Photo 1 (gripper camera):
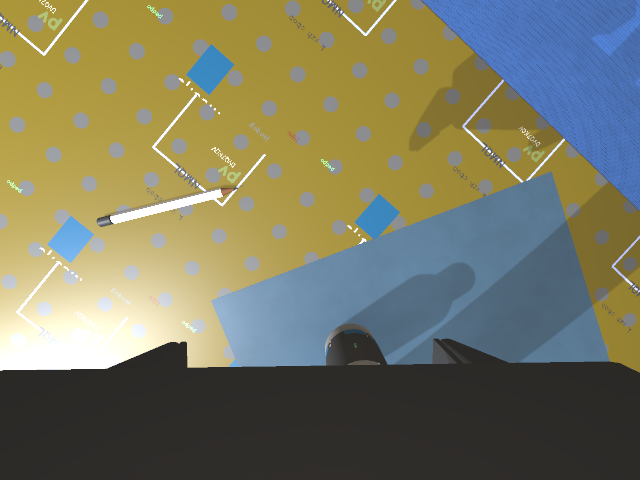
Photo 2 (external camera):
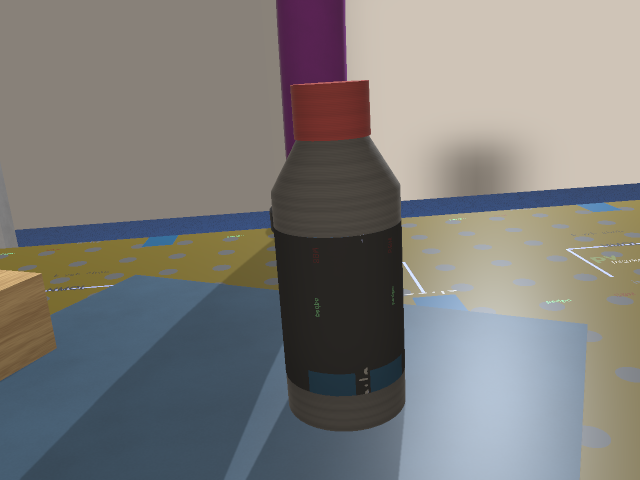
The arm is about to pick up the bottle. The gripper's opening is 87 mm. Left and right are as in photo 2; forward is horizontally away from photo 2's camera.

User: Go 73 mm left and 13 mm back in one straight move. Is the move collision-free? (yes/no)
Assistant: yes
